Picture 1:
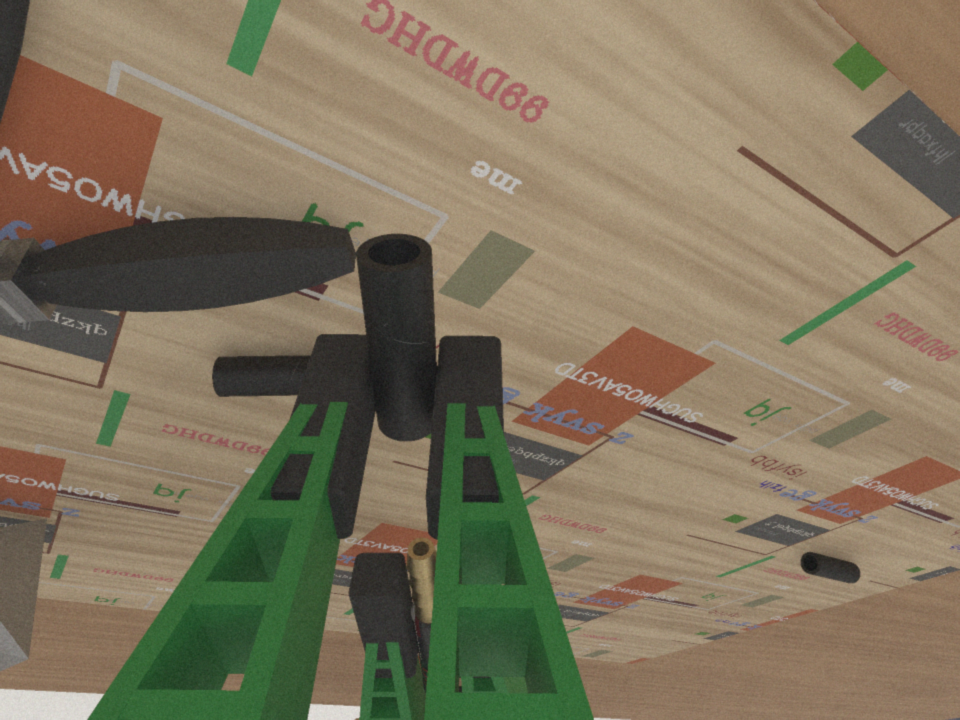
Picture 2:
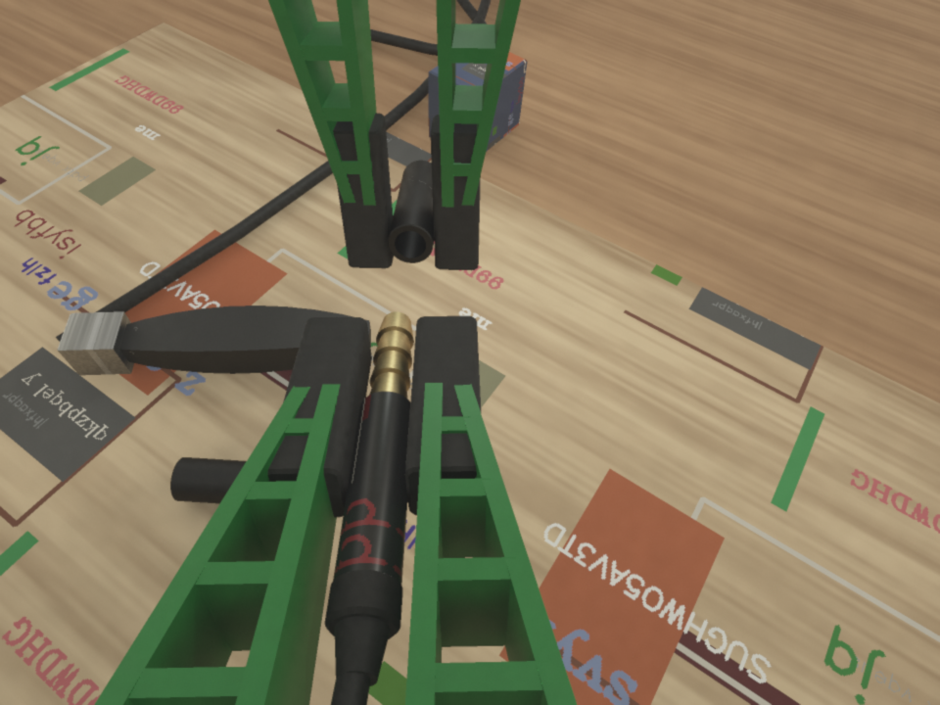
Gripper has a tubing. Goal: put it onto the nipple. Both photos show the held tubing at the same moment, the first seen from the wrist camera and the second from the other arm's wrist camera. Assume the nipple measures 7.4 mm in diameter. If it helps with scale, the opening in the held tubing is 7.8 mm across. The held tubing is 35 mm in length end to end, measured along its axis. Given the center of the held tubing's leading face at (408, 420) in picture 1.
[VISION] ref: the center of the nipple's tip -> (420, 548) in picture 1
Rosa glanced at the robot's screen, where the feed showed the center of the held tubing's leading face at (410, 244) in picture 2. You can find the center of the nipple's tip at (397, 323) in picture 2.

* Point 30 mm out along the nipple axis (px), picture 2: (405, 245)
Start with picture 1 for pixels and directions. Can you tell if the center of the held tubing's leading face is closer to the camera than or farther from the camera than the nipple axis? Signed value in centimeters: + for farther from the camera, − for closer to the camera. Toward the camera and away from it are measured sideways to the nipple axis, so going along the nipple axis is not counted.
0.27
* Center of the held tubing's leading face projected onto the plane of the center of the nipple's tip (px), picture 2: (401, 334)
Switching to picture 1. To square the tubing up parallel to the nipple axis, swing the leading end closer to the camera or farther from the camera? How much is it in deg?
2° closer
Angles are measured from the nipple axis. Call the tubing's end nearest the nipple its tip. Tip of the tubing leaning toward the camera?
No
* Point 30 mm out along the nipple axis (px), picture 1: (406, 451)
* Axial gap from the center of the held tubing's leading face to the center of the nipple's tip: 3.51 cm
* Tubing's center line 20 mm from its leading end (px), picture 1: (401, 333)
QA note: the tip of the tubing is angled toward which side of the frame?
Left
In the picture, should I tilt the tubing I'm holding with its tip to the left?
No
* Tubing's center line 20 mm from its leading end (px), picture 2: (417, 204)
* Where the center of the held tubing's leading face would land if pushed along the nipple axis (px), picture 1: (424, 537)
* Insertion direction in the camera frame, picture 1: [0.03, 0.79, 0.62]
